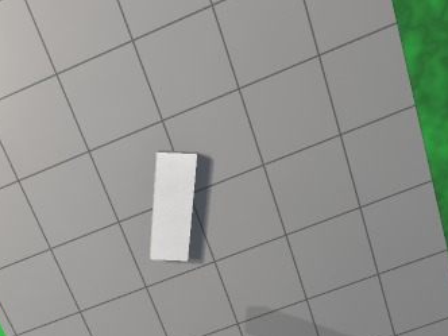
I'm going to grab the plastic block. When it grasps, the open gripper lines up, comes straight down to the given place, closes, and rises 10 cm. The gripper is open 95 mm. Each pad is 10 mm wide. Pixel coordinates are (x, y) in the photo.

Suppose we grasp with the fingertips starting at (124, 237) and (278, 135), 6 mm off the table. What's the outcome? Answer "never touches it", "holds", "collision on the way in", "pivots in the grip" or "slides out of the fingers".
holds
